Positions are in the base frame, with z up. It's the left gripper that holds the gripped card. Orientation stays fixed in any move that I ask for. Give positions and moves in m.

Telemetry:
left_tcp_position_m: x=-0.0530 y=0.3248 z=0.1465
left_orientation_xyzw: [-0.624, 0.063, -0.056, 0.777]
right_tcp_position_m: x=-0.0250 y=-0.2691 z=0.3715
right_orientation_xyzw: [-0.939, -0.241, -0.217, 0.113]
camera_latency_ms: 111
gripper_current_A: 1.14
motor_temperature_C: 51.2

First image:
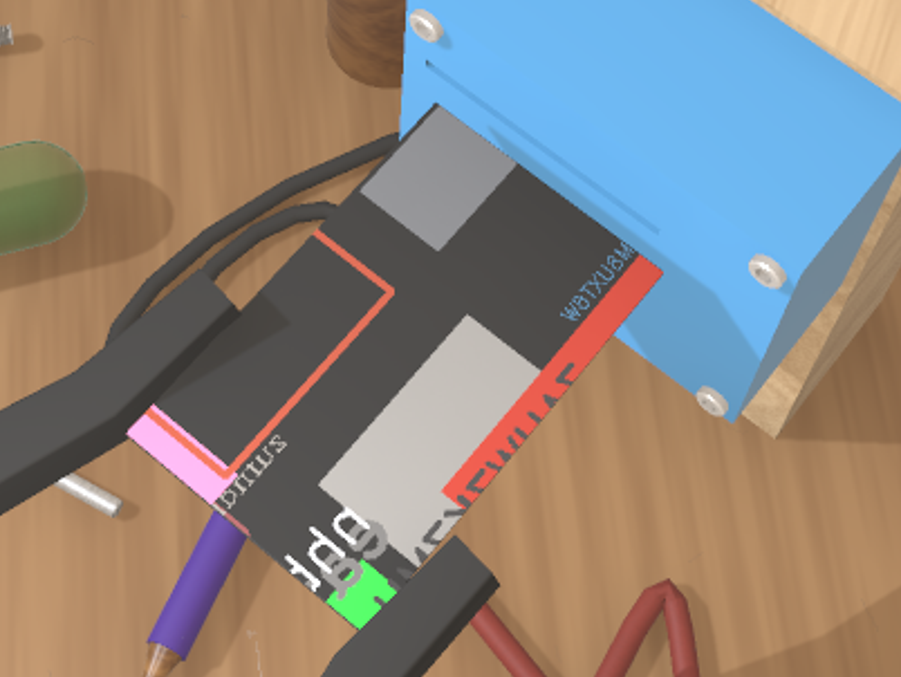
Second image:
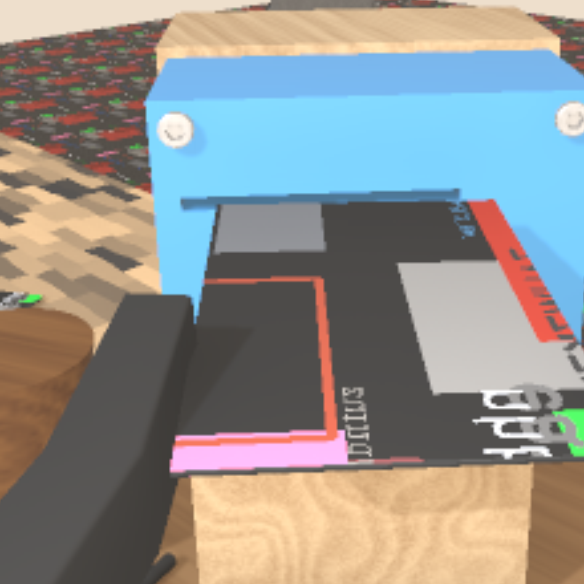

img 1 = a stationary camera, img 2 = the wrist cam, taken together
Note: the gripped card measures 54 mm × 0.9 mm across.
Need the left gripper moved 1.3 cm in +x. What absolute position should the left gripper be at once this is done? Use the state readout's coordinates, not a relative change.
x=-0.0400 y=0.3248 z=0.1465
